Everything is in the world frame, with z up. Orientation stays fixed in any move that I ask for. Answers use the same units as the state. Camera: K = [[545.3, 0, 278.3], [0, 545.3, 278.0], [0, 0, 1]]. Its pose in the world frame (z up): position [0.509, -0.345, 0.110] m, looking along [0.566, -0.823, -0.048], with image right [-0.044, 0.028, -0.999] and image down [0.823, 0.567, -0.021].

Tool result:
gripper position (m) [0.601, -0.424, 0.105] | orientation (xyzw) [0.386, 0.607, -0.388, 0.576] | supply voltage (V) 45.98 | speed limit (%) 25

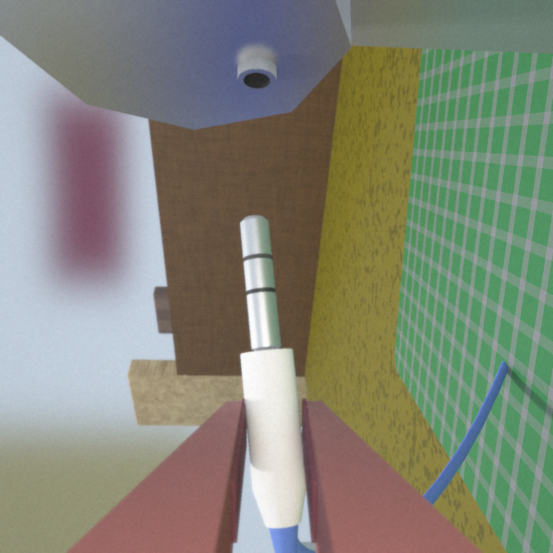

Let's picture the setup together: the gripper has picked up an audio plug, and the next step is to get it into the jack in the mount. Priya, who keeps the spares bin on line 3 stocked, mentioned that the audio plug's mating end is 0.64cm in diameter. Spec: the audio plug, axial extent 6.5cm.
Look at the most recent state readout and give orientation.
[0.386, 0.607, -0.388, 0.576]
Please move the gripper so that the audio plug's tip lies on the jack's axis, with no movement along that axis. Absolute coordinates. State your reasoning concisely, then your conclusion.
Now at [0.601, -0.424, 0.105]
Move by [0.003, -0.003, 0.000]
x: 0.601 + 0.003 = 0.604
y: -0.424 - 0.003 = -0.427
z: 0.105 + 0.000 = 0.105
Final answer: [0.604, -0.427, 0.105]
